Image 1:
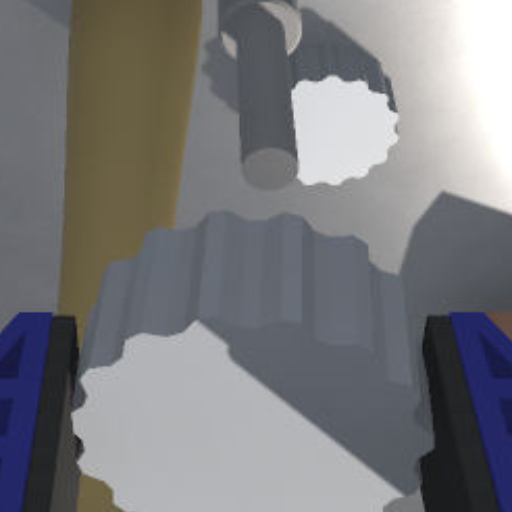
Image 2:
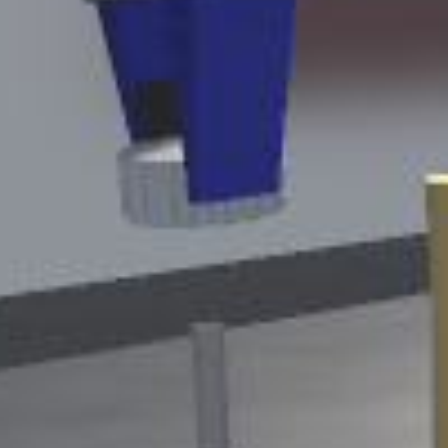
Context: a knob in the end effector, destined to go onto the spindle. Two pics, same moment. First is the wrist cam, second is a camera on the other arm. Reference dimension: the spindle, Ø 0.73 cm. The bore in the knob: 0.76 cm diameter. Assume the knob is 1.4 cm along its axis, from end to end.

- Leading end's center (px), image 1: [253, 333]
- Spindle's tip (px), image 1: [270, 169]
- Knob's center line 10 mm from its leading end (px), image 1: [249, 410]
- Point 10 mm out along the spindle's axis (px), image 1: [274, 227]
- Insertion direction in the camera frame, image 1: [0.00, -0.61, 0.79]
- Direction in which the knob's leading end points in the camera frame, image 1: [0.08, -0.57, 0.82]
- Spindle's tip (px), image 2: [207, 325]
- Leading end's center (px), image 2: [204, 210]
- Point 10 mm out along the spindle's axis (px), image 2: [204, 280]
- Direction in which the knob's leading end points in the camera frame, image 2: [0.08, 0.97, 0.22]
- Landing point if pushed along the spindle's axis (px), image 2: [210, 328]
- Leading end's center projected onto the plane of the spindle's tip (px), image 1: [245, 169]

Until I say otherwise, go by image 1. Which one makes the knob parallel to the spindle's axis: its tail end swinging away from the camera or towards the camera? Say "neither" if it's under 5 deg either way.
neither

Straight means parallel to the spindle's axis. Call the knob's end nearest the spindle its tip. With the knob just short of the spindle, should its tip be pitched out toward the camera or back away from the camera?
Out toward the camera

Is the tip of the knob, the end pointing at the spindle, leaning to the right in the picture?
Yes

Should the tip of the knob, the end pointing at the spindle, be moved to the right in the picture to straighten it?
No

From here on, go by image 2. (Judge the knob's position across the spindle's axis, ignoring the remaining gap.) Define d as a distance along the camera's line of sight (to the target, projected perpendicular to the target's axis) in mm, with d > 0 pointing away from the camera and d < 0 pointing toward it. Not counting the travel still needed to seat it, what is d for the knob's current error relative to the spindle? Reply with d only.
-3

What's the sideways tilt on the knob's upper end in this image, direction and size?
Left, 2°

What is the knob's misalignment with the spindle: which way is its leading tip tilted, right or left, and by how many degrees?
Right, 2 degrees
